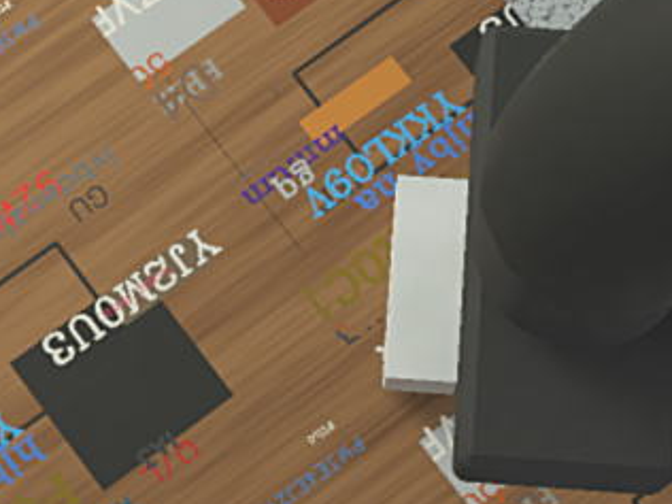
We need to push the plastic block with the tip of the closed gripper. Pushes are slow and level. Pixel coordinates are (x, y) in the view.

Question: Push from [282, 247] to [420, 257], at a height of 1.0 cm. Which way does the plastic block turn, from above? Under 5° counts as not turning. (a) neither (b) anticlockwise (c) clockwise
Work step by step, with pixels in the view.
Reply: In the view, it goes mostly right.
The center of mass is at [425, 285].
The push's line passes above the center of mass.
Pushing right, above the center of mass, turns it clockwise.
Answer: c
